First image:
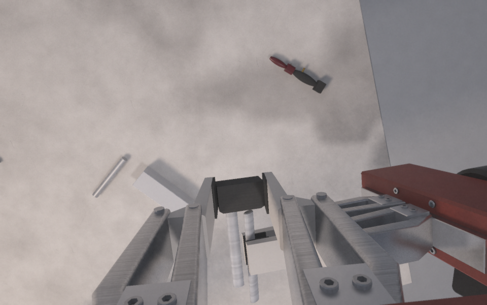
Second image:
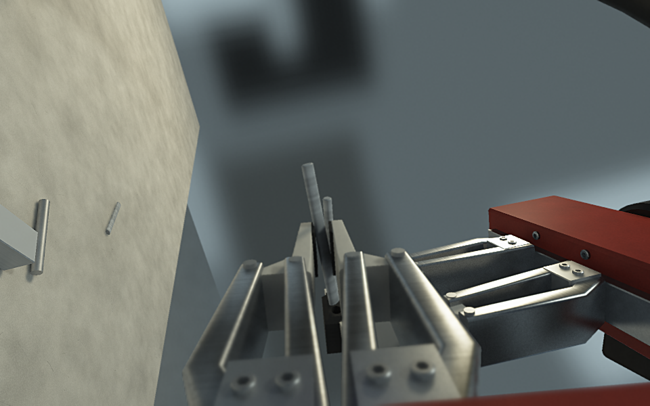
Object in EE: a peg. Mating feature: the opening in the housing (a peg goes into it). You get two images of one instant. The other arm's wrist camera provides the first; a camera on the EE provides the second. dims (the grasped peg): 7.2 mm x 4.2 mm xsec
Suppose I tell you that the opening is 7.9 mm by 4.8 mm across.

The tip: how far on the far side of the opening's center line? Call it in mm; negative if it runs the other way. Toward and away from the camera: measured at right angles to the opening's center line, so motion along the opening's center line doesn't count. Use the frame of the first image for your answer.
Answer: 0
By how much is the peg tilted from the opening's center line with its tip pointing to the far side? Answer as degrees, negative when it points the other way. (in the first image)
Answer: -6
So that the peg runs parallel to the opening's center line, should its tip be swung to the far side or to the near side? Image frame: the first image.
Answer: Far side
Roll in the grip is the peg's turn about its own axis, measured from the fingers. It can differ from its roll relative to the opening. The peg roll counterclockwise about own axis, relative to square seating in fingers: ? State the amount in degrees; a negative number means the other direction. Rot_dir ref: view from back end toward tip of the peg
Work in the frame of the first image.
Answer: -30
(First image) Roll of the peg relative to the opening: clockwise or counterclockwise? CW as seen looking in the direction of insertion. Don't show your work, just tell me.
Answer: Clockwise
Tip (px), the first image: [248, 211]
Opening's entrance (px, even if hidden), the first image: [249, 206]
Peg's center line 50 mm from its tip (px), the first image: [253, 279]
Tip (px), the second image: [334, 302]
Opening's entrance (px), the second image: [336, 309]
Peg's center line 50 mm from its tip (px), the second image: [314, 201]
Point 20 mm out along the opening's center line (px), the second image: [333, 270]
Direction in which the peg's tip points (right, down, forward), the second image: [0.18, 0.96, 0.23]
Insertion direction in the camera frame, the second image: [0.07, 0.97, 0.22]
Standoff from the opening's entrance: 3 mm
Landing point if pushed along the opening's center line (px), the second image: [334, 308]
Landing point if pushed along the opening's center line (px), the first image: [247, 206]
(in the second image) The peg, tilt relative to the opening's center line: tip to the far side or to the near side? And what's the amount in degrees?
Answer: 0 deg
